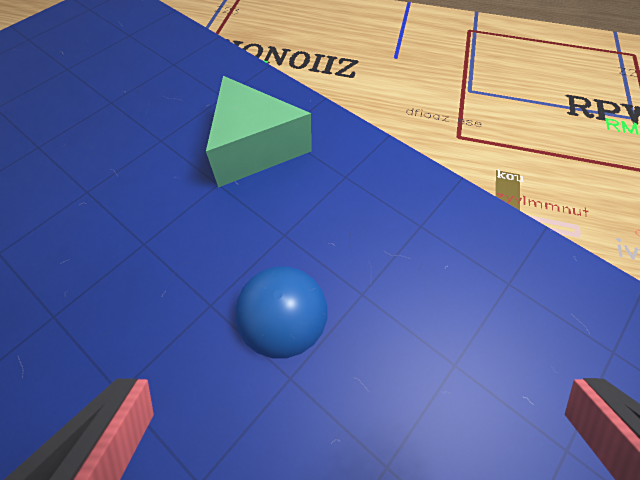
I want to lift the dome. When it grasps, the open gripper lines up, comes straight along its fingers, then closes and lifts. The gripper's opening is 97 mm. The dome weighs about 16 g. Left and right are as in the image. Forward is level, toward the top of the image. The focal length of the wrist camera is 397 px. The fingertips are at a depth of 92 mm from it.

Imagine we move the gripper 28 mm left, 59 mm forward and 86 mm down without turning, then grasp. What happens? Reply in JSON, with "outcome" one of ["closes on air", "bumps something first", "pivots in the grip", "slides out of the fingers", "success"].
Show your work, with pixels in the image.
Open fingertips: (184, 297) and (379, 297)
Their height above the table: 11 mm
Way in: clear.
The fingers overlap it by 18 mm from their tips.
Width at the pads: 43 mm
Once gripped, the pads press on it about 20° from head-on.
Weight: about 16 g
Center of mass: (280, 306)
The pads can hold that.
Answer: {"outcome": "success"}
